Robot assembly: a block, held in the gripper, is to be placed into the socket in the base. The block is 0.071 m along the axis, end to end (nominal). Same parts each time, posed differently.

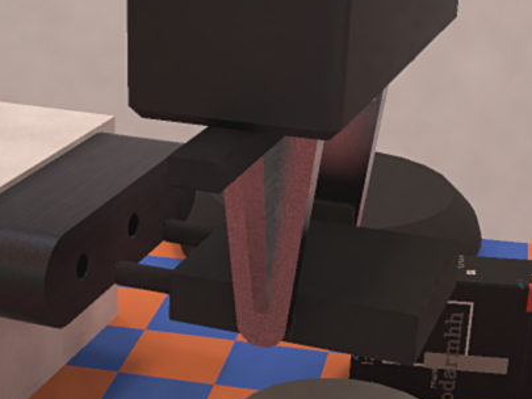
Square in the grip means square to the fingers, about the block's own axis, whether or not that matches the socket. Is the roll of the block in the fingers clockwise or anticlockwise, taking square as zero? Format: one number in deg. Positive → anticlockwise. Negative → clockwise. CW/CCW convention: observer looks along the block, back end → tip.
0
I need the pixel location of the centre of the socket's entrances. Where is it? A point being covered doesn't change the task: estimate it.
(109, 244)
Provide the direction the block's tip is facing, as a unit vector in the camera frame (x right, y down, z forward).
[-0.91, -0.17, 0.38]
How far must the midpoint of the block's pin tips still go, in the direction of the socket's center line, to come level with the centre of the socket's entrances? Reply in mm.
9 mm

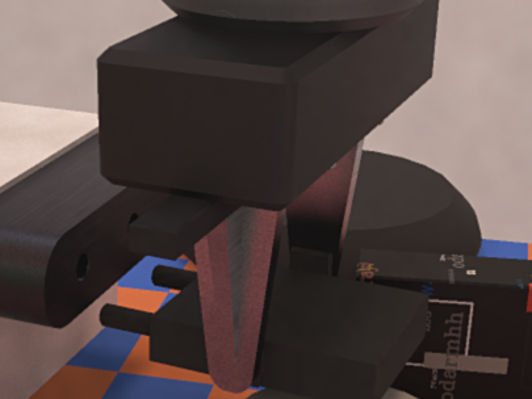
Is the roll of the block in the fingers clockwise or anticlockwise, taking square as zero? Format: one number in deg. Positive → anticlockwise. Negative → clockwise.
-2
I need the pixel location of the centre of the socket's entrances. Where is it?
(109, 244)
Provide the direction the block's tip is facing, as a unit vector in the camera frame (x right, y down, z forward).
[-0.89, -0.18, 0.42]
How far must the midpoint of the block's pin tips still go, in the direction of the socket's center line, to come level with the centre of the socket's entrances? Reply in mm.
1 mm

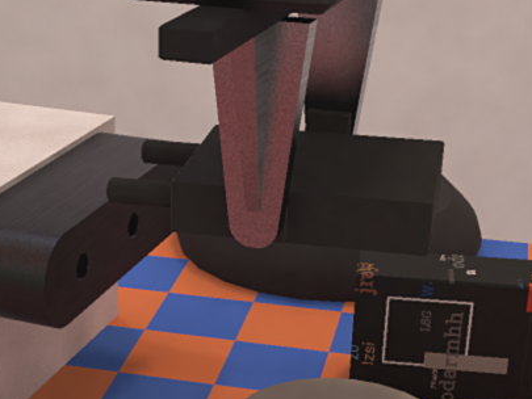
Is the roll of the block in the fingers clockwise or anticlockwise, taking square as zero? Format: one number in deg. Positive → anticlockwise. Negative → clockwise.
0
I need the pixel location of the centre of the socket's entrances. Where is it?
(109, 244)
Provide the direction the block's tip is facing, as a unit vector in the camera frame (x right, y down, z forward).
[-0.96, -0.11, 0.25]
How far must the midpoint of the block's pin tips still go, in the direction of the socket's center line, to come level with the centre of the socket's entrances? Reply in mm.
5 mm

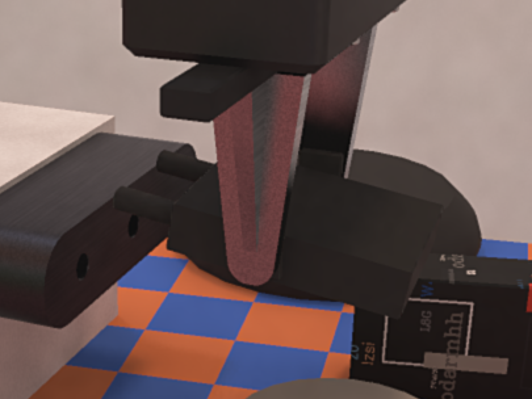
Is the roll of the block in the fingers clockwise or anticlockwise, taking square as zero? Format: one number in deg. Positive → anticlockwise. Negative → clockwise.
0
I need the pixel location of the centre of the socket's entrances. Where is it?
(109, 244)
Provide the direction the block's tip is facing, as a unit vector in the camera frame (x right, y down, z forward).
[-0.92, -0.29, 0.27]
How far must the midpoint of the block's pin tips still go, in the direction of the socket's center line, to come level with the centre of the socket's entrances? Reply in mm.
3 mm

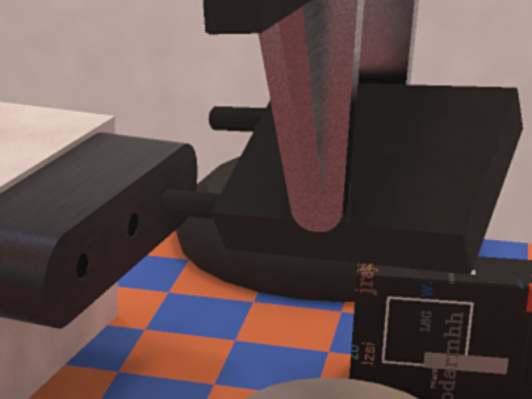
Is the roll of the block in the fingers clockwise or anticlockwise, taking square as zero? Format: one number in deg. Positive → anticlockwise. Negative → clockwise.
+27
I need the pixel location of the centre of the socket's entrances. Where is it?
(109, 244)
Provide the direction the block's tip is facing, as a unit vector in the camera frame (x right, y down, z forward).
[-0.86, -0.11, 0.50]
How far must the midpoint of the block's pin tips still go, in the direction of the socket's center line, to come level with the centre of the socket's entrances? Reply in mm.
19 mm

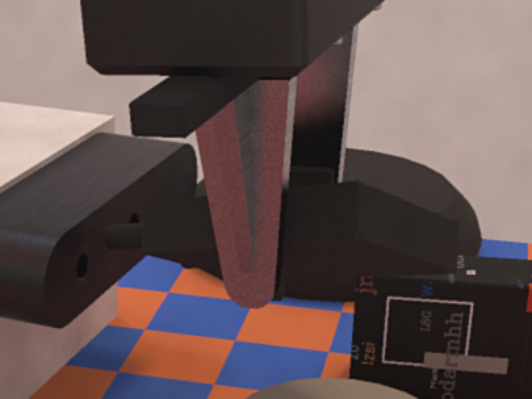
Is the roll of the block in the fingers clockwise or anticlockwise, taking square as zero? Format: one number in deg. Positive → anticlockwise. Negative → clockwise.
-32
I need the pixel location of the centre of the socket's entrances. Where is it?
(109, 244)
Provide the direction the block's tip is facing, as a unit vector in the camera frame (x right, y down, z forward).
[-0.76, 0.03, 0.65]
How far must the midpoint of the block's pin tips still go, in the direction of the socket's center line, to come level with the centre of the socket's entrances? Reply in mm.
8 mm

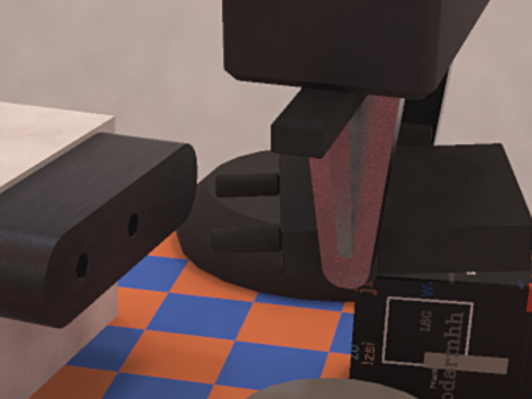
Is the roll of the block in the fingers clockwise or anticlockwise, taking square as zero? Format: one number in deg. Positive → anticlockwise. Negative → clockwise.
0
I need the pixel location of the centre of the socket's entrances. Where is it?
(109, 244)
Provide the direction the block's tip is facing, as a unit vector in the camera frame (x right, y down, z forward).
[-0.99, 0.02, 0.11]
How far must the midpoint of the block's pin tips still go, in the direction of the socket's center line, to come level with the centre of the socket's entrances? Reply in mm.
22 mm
